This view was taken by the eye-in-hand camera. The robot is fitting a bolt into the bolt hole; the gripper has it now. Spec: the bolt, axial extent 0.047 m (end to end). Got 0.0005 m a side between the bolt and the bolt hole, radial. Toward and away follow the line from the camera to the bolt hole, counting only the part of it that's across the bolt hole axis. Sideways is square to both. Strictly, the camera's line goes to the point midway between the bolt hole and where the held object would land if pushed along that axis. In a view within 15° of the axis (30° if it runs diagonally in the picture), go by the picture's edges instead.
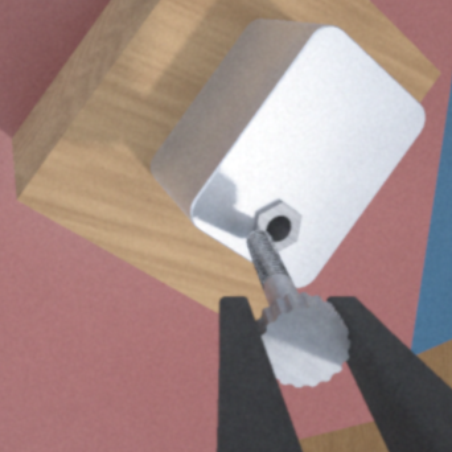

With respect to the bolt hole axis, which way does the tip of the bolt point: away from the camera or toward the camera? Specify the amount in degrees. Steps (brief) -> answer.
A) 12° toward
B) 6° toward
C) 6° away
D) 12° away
Tip at [258, 241]
30 mm back along its center line: [284, 300]
If it were straight, that would be at [317, 297]
The difference has a component of 19.7 px toward the camera
At about 3.21 px/mm, that's 19.7 / 3.21 = 6.1 mm
Its back end leans asin(6.1 / 30) = 12° that way, so its tip points away from the camera
So: D

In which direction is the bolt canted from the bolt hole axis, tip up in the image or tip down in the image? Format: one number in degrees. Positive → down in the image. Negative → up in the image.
-11

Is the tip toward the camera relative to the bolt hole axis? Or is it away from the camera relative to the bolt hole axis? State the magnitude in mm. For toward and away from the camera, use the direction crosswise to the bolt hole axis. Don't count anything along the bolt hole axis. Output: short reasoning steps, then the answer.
Tip at [258, 241], bolt hole at [278, 228]
Gap along the axis ≈ 4.1 mm
Pushed straight in, it lands at [252, 235]
Its miss has a component of 15.6 px toward the camera
Scale that way ≈ 2.67 px/mm
Offset = 15.6 / 2.67 = 5.8 mm
So: Toward, 5.8 mm

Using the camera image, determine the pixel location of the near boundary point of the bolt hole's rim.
[269, 220]
